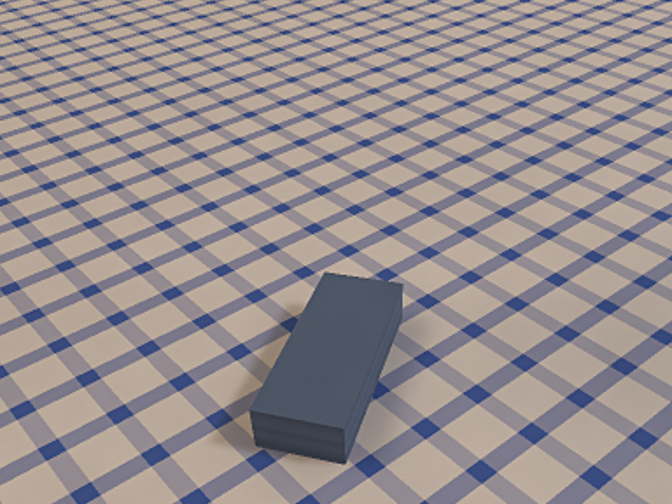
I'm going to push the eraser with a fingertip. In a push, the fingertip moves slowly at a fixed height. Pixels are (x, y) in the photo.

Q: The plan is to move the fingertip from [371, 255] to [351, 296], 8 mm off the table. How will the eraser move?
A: It slides along with almost no turn.
